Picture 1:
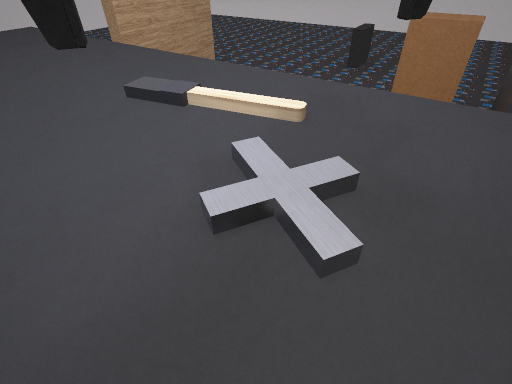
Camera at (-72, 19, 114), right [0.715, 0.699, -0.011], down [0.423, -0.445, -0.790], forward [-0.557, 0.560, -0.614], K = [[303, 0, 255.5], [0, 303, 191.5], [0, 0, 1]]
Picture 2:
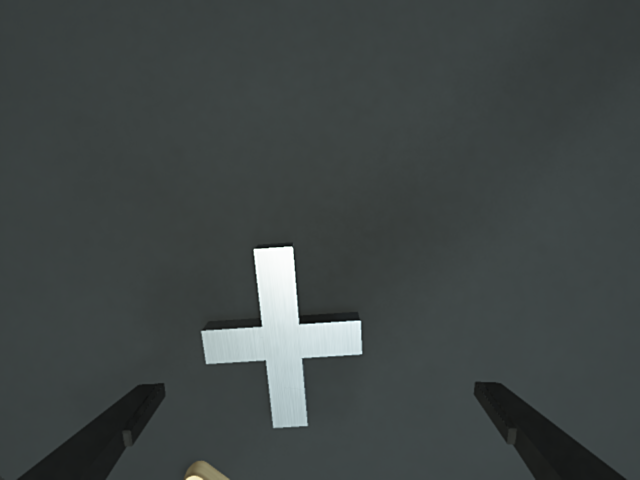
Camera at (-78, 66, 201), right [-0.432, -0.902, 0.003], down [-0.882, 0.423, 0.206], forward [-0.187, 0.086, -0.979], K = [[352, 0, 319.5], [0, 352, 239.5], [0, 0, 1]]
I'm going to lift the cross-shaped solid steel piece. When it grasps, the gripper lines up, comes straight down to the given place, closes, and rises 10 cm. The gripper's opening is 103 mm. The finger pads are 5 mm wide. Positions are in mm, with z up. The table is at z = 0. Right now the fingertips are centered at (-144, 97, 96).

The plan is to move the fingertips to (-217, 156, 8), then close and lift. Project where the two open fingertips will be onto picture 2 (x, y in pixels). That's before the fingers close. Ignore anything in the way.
(204, 431) and (367, 430)

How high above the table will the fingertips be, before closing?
8 mm

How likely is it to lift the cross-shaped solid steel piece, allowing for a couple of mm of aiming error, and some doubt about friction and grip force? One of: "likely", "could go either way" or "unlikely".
unlikely
